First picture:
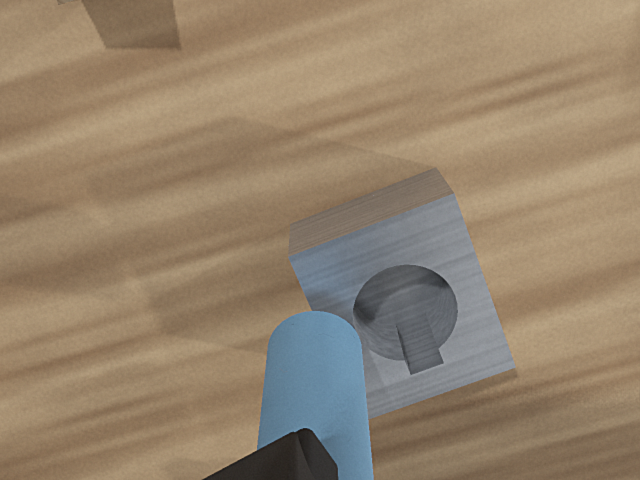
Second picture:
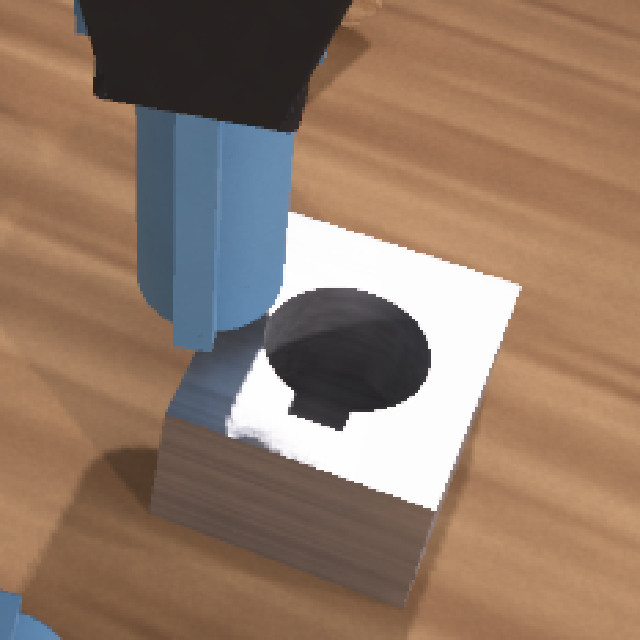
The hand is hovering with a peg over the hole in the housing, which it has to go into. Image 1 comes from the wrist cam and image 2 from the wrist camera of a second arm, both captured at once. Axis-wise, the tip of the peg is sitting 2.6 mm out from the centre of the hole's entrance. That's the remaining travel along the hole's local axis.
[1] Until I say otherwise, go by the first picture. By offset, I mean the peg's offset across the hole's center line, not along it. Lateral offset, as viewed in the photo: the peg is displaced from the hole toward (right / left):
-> Left
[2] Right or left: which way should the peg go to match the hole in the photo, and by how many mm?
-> Right, 16 mm
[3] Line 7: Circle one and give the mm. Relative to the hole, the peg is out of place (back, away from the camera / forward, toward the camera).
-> Back, away from the camera, 3 mm
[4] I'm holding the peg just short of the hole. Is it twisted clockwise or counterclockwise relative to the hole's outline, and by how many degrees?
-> Counterclockwise, 10 degrees.
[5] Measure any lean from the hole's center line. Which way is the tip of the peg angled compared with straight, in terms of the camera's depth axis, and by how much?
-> Toward the camera, 7°
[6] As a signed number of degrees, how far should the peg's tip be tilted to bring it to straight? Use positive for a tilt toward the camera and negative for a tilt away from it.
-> -7°
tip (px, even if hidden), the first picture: x=314, y=348
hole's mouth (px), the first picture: x=405, y=313
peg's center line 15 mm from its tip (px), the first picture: x=314, y=405
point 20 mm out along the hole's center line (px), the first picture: x=422, y=371
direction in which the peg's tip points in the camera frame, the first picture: [0.00, -0.44, 0.90]
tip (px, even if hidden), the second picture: x=210, y=278
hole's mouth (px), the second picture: x=347, y=348
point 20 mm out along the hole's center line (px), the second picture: x=379, y=219
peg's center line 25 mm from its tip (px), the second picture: x=214, y=126
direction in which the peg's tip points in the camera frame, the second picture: [0.13, 0.61, 0.78]
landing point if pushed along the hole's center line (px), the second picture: x=207, y=293
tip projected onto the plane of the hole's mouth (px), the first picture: x=314, y=341
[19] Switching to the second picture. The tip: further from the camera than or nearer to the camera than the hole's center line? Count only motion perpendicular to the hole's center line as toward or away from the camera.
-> further
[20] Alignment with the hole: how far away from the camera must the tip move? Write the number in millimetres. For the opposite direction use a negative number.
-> -4
